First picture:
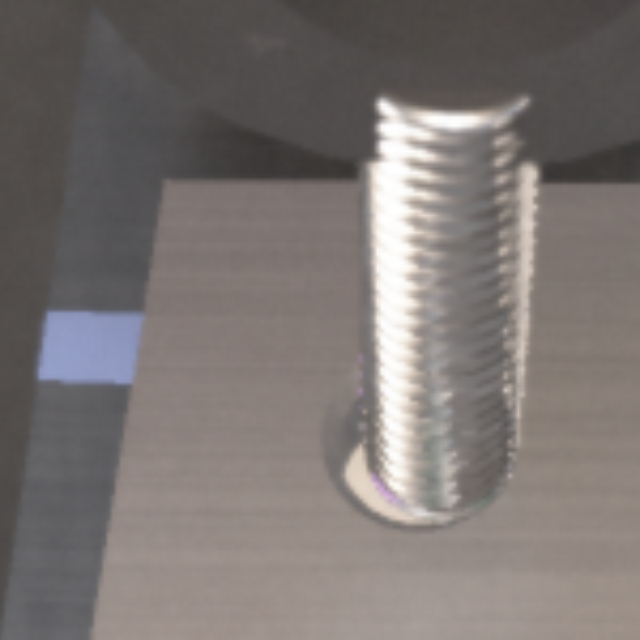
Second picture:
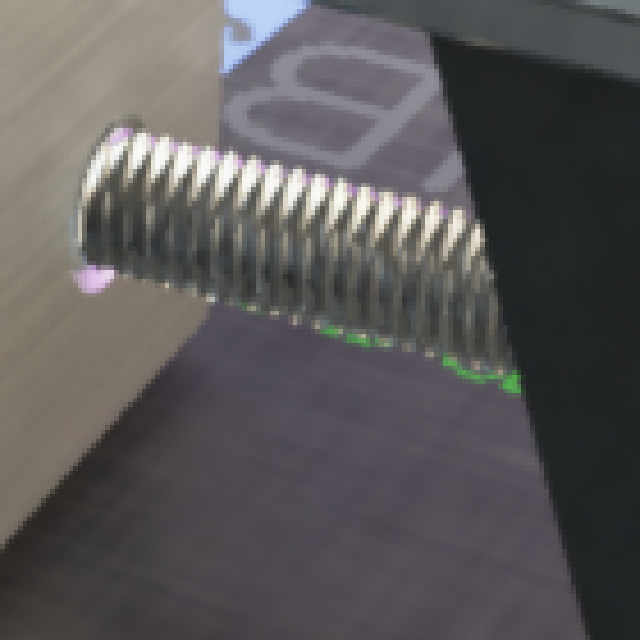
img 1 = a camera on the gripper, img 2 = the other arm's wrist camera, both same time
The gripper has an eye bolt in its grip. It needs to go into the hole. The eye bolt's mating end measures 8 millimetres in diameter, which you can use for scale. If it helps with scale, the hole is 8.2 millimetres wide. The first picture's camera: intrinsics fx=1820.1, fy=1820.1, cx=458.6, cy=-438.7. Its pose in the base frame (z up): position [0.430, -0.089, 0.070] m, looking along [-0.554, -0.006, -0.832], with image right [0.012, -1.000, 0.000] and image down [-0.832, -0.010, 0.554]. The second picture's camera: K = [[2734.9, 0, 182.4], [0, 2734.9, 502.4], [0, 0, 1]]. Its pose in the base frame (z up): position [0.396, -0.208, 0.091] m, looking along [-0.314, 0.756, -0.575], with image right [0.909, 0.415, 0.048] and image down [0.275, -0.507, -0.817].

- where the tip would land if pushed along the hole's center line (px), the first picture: [440, 450]
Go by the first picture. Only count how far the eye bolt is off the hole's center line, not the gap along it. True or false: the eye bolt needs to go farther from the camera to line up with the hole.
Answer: True
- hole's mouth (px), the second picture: [110, 203]
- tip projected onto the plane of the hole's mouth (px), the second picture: [102, 196]
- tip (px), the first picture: [440, 447]
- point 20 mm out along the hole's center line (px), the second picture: [453, 294]
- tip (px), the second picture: [106, 197]
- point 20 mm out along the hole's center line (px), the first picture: [419, 181]
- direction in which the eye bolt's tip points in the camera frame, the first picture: [-0.02, 0.82, 0.57]
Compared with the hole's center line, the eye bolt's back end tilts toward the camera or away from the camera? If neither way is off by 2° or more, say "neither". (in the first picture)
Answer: neither
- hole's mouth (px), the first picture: [419, 433]
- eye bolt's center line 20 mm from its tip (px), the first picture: [448, 203]
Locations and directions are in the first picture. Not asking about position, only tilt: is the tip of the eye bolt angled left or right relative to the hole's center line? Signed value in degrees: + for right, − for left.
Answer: -1
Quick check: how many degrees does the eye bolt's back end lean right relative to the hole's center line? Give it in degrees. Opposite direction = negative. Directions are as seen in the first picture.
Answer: +1
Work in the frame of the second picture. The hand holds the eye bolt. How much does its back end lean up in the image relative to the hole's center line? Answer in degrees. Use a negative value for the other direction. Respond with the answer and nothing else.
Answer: +1
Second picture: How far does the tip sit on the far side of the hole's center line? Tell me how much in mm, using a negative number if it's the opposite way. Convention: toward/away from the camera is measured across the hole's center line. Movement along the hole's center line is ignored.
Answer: -1.4
